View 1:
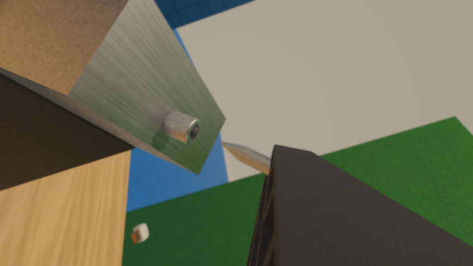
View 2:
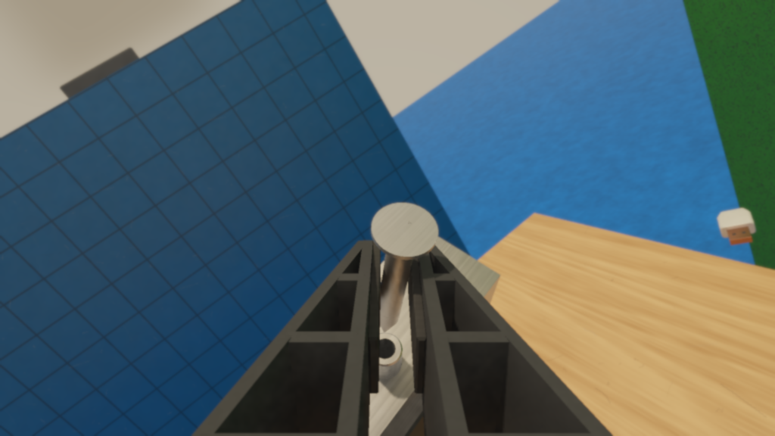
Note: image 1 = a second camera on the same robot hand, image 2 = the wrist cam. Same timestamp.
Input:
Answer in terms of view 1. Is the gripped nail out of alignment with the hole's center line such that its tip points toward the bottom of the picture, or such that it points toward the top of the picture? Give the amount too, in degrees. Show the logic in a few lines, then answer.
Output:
Tip at (221, 142)
10 mm back along its center line: (246, 155)
If it were straight, that would be at (247, 153)
The difference has a component of 2.4 px toward the bottom of the picture
At about 3.03 px/mm, that's 2.4 / 3.03 = 0.8 mm
Its tail end leans asin(0.8 / 10) = 5° that way, so its tip points toward the top of the picture
=> Up, 5°
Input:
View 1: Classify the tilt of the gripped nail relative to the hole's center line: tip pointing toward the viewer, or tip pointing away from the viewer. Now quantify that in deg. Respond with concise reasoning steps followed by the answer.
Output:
If it were straight, the gripped nail would be seen about 70° from end-on
It's seen about 72° from end-on
Its tail end leans 72 - 70 = 2° away from the viewer, so its tip points toward the viewer
=> Toward, 2°
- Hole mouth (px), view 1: (194, 132)
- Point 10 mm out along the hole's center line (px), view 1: (219, 142)
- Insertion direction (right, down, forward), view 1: [-0.89, -0.34, 0.31]
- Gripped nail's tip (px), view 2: (384, 330)
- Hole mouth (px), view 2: (384, 348)
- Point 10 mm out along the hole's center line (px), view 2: (384, 332)
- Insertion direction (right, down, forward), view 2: [0.00, 0.62, 0.79]
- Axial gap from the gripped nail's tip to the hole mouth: 10.7 mm
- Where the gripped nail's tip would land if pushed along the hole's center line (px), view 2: (384, 348)
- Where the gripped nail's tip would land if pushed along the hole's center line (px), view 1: (194, 132)
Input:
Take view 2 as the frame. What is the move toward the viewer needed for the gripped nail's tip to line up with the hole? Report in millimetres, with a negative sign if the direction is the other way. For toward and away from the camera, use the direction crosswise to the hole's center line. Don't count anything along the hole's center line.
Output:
0.2
